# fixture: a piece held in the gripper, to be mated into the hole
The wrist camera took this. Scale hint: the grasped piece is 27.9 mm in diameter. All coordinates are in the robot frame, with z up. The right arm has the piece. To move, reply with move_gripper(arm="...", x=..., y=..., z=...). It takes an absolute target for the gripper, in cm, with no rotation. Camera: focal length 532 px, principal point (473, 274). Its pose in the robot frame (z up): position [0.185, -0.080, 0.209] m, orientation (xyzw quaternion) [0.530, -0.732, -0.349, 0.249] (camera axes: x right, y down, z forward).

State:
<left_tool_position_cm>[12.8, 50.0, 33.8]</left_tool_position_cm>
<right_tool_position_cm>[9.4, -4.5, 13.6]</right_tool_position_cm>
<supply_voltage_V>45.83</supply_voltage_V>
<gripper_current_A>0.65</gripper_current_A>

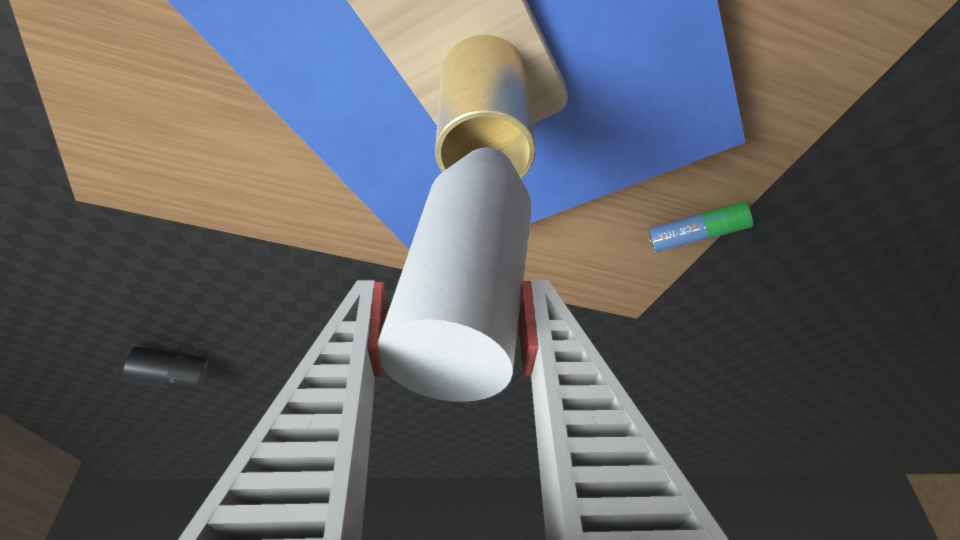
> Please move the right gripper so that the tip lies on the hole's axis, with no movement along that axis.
move_gripper(arm="right", x=8.6, y=-4.2, z=13.6)

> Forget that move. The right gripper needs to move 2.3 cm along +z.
move_gripper(arm="right", x=9.4, y=-4.5, z=15.9)
